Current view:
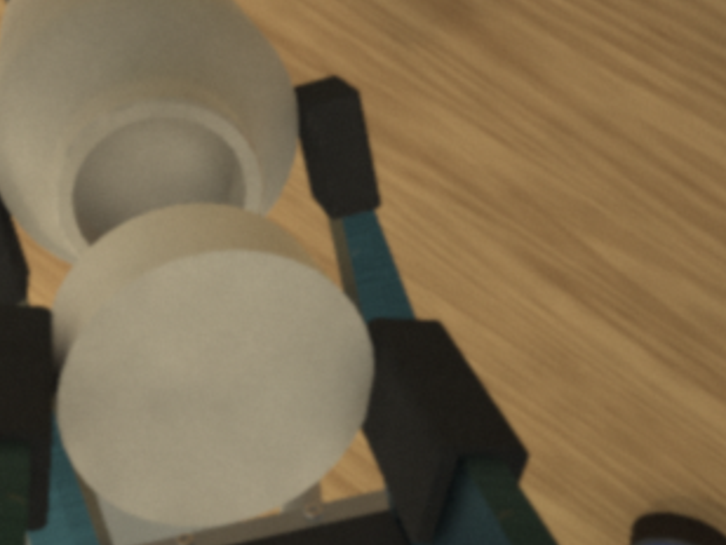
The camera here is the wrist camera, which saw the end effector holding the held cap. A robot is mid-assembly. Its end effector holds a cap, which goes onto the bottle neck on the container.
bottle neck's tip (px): (159, 198)
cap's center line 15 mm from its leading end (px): (216, 394)
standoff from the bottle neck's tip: 30.7 mm
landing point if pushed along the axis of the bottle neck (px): (159, 232)
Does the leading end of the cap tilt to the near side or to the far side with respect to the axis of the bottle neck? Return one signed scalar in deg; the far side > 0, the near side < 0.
3
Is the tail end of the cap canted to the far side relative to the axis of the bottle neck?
no
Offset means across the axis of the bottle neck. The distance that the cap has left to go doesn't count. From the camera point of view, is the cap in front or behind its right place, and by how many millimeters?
Behind, 6.7 mm
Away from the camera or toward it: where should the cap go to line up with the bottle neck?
Toward it
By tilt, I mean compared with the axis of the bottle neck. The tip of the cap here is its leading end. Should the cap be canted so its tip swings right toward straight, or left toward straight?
Right
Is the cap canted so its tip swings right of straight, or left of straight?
Left
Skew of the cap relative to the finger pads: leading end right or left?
left
